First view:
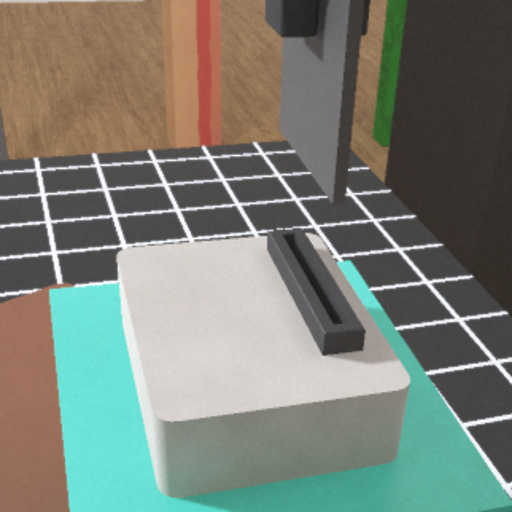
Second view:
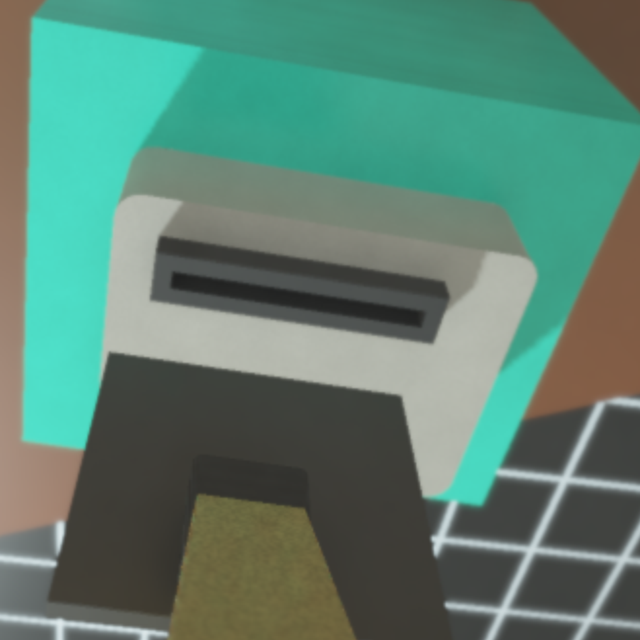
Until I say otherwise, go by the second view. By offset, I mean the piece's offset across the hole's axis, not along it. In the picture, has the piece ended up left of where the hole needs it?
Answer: Yes
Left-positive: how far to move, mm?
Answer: -8.3 mm
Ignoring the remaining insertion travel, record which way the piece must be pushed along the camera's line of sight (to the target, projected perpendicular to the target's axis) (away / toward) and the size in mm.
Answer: Away, 1.6 mm
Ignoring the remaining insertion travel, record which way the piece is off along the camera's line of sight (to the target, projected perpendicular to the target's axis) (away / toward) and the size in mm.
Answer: Toward, 1.6 mm
